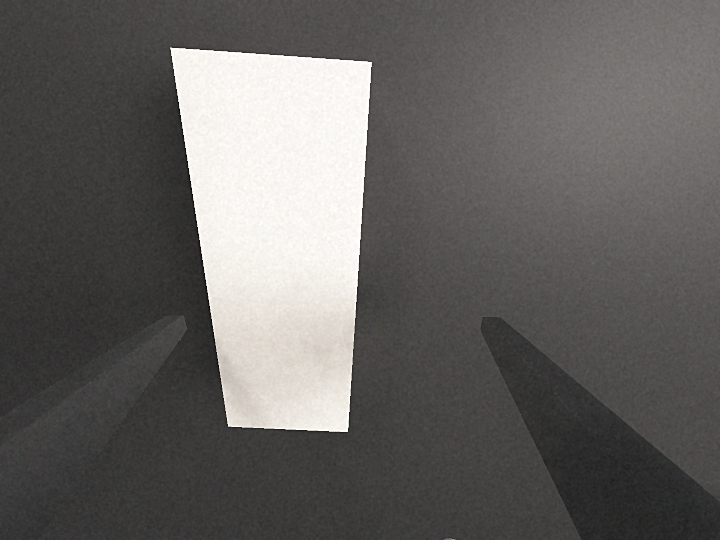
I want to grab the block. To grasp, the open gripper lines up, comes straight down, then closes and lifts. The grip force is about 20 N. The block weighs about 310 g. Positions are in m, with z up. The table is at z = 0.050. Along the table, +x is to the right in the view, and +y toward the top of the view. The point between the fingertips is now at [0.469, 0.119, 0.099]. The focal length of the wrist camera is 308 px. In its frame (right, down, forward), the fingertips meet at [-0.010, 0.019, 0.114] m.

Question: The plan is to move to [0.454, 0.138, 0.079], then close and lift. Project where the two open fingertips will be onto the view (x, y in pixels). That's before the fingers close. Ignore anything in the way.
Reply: [163, 255] and [434, 256]

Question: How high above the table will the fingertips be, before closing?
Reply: 0.029 m

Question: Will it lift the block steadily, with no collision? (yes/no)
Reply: yes
